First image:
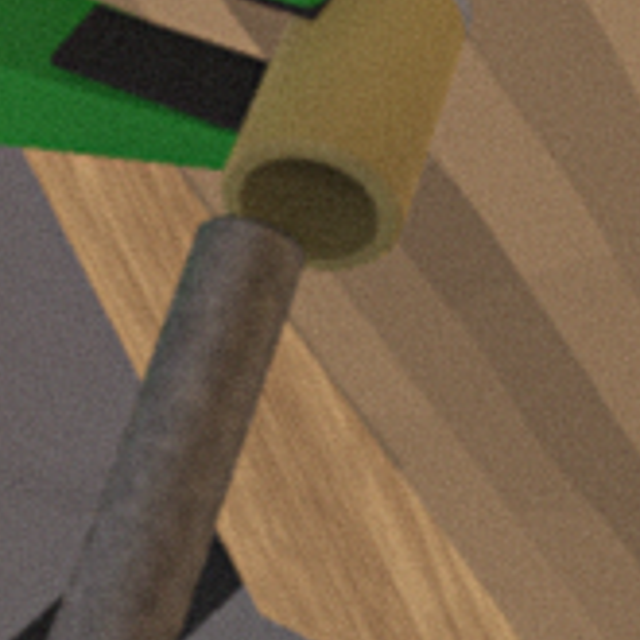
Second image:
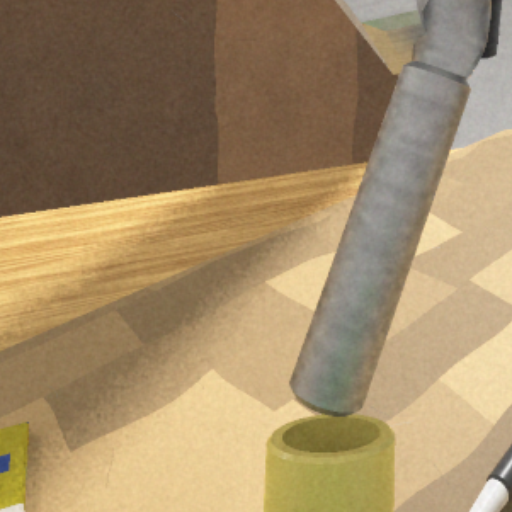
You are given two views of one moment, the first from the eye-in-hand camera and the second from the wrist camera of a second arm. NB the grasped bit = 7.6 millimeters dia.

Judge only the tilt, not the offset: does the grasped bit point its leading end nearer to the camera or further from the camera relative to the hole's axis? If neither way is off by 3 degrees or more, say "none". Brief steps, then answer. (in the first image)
If it were straight, the grasped bit would be seen about 48° from end-on
It's seen about 67° from end-on
Its back end leans 67 - 48 = 19° further from the camera, so its leading end points nearer to the camera
=> nearer

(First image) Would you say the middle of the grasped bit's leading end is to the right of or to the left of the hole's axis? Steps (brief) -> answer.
Leading end at [254, 236], hole at [307, 210]
Gap along the axis ≈ 3.8 mm
Pushed straight in, it lands at [270, 197]
Its miss has a component of 39.7 px to the left
Scale that way ≈ 14.7 px/mm
Offset = 39.7 / 14.7 = 2.7 mm
=> left
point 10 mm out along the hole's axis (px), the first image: [267, 315]
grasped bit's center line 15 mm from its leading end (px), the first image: [184, 436]
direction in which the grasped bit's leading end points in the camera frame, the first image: [0.36, -0.89, 0.28]
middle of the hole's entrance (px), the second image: [331, 433]
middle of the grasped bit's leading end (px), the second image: [323, 400]
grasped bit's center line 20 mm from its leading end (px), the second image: [393, 202]
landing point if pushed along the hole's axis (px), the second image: [322, 443]

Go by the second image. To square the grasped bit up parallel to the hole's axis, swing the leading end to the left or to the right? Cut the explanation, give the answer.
right

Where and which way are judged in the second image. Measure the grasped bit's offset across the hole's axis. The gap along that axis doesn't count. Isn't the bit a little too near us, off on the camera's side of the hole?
Yes
